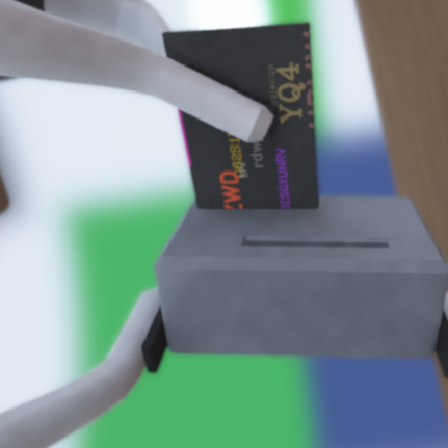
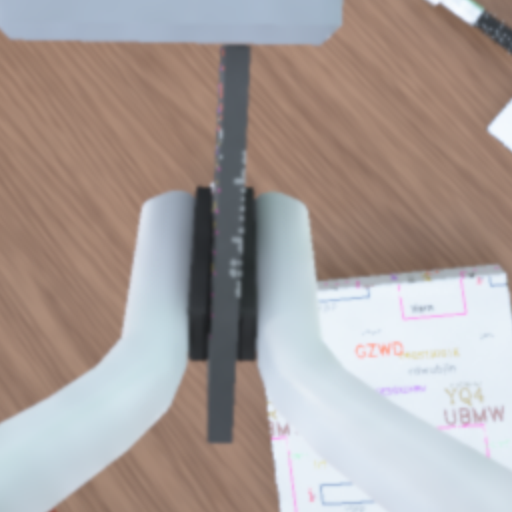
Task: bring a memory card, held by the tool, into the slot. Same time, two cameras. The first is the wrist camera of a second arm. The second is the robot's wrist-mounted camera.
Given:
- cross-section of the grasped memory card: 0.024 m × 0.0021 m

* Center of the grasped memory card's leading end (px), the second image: (233, 45)
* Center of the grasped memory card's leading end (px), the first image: (257, 206)
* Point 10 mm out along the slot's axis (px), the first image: (319, 187)
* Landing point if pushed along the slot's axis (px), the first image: (257, 211)

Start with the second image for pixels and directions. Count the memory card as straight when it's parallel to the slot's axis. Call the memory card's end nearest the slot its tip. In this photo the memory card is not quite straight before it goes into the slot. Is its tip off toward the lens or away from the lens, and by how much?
Away from the lens, 4°

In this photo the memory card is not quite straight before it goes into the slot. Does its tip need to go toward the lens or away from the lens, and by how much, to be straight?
Toward the lens, 4°
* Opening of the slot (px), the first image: (317, 242)
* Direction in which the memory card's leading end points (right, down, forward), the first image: [0.07, 0.88, 0.46]
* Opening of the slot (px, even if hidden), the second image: (136, 28)

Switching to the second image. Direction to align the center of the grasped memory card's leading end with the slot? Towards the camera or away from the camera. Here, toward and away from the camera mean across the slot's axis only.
Away

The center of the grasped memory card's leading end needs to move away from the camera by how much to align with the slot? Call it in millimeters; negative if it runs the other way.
13

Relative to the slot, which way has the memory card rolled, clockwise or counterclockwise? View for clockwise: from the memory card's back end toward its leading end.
Clockwise
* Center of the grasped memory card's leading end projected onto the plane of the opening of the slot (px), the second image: (233, 34)
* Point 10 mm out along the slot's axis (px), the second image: (136, 117)

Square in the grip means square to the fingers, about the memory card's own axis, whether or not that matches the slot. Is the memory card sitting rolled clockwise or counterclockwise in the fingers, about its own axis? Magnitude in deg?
Clockwise, 2 degrees

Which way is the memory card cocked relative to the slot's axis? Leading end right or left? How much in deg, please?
Right, 2 degrees
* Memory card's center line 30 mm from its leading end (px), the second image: (218, 361)
